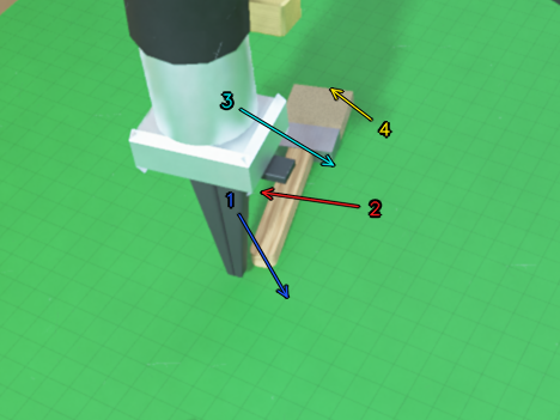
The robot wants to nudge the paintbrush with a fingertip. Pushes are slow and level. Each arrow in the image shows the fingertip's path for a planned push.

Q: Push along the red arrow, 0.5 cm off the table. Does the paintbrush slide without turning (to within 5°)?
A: No
